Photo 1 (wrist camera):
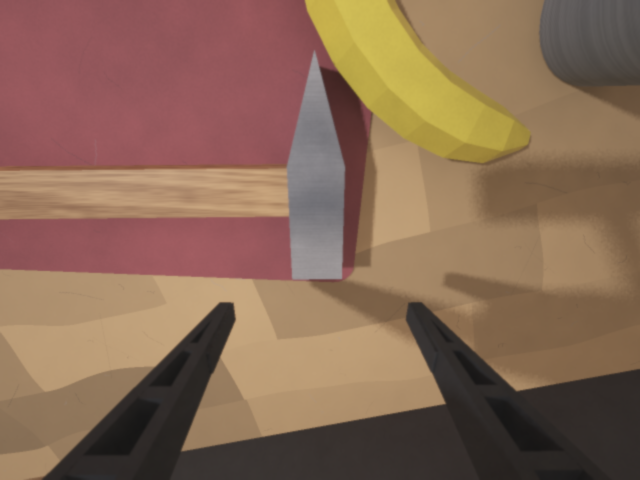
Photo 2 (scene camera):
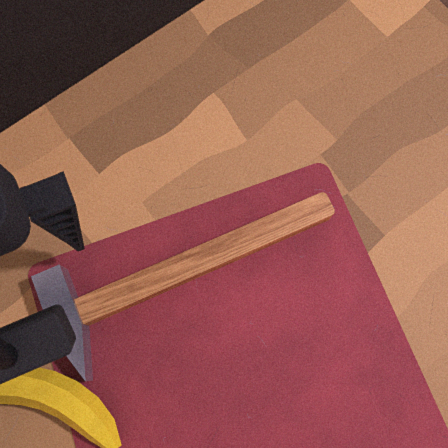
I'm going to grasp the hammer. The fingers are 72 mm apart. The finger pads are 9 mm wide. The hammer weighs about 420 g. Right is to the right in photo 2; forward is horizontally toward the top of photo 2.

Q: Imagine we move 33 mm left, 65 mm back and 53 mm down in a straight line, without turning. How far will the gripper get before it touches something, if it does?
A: About 41 mm
